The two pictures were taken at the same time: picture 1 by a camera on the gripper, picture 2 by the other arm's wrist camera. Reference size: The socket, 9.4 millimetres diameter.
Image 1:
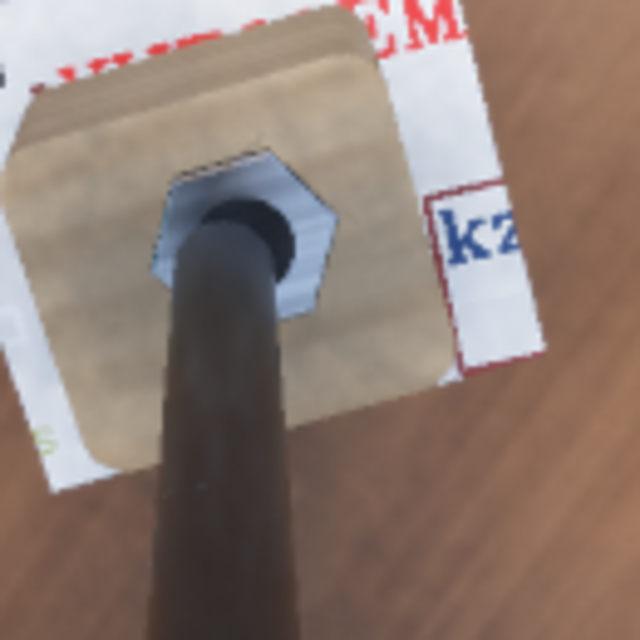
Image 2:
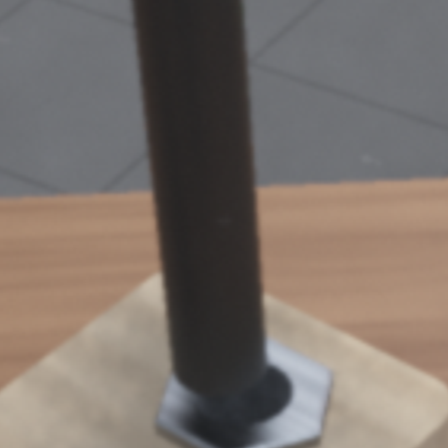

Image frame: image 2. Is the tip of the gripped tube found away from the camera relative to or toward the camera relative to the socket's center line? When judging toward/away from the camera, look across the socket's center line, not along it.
Away
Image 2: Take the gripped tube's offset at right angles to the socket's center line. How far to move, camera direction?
1 mm toward the camera.
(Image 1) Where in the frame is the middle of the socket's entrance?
(244, 247)
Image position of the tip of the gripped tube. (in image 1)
(223, 270)
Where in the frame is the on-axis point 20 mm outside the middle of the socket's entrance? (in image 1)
(246, 308)
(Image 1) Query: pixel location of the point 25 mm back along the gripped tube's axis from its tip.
(223, 351)
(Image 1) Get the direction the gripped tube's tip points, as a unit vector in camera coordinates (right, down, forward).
[0.00, -0.42, 0.91]
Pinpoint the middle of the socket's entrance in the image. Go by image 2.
(244, 392)
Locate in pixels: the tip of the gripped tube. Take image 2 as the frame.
(219, 364)
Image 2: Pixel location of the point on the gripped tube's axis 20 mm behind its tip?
(205, 196)
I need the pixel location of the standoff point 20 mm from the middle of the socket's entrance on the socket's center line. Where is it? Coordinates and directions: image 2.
(231, 228)
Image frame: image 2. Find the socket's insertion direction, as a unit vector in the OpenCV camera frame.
[-0.02, 0.76, 0.65]
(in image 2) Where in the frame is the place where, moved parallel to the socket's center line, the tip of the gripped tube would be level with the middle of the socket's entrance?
(221, 387)
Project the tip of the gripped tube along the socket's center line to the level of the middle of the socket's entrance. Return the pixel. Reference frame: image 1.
(223, 261)
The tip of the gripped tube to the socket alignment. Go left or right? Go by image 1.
Right
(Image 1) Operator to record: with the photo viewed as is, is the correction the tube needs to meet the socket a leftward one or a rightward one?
Rightward
